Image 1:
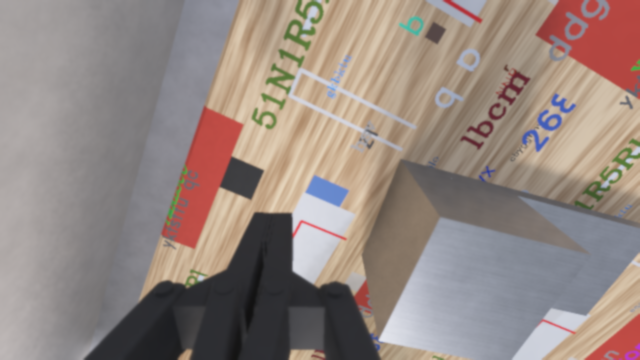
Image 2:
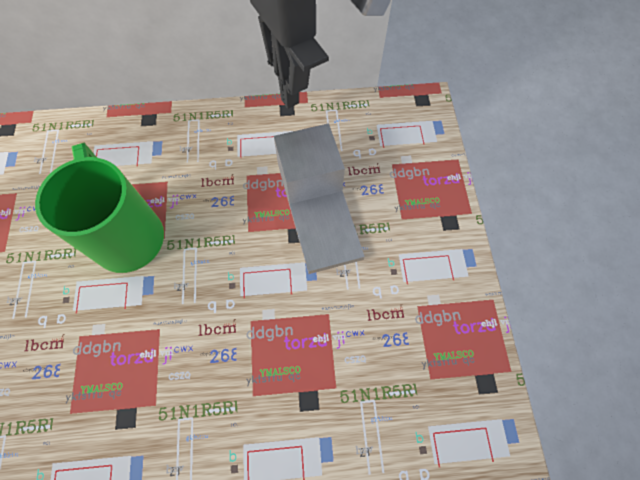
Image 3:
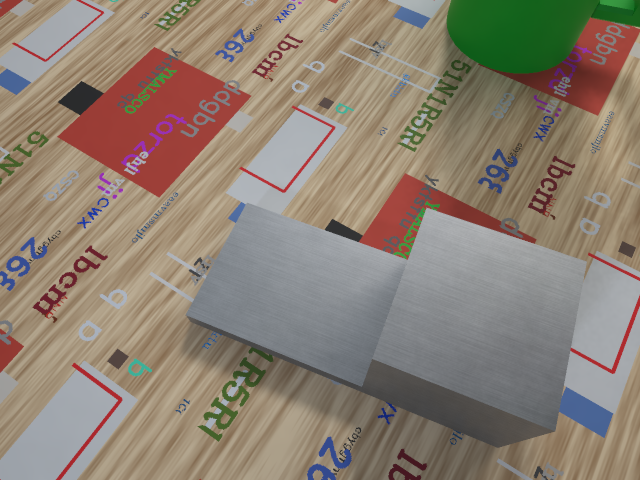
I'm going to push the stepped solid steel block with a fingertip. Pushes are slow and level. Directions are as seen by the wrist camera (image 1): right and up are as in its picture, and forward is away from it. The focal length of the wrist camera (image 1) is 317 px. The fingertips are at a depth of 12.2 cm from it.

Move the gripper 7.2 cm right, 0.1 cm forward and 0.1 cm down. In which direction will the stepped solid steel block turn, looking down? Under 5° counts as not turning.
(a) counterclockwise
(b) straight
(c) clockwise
c

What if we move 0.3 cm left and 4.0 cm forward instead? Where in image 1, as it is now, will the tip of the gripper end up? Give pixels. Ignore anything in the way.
(279, 217)

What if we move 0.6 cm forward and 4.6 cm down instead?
(276, 339)

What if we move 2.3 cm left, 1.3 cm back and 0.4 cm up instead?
(200, 223)
